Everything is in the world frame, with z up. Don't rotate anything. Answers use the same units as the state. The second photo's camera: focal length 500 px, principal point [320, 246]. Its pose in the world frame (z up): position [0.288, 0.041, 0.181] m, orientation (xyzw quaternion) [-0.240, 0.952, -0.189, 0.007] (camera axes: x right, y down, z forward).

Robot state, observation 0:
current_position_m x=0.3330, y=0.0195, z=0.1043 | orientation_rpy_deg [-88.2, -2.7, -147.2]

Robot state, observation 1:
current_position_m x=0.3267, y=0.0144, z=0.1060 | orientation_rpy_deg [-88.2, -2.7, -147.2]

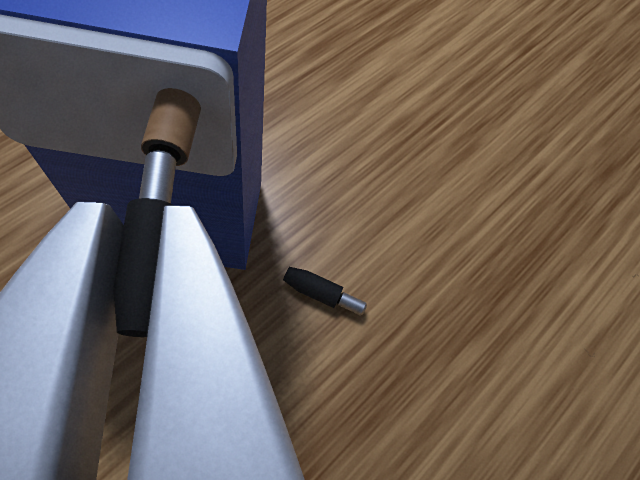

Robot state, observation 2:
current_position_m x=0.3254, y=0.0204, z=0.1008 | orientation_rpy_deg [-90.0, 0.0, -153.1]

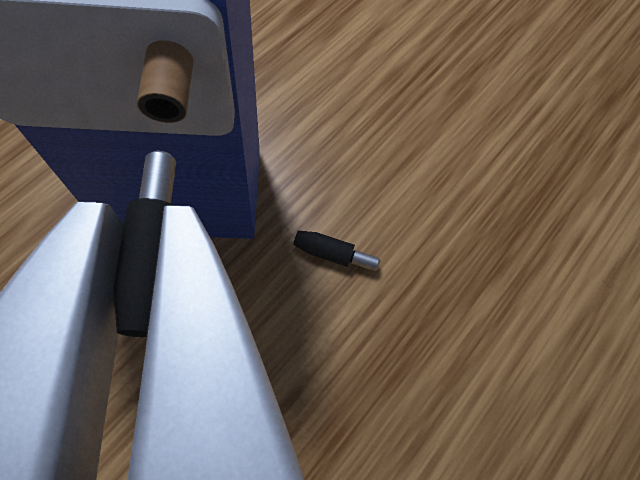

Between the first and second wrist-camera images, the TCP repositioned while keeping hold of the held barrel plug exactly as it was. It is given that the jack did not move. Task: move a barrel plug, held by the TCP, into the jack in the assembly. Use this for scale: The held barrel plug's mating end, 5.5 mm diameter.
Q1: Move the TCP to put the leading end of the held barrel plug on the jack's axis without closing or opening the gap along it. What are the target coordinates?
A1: x=0.3255, y=0.0204, z=0.1045
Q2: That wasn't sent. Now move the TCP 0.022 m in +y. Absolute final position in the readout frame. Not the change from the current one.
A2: x=0.3254, y=0.0424, z=0.1008
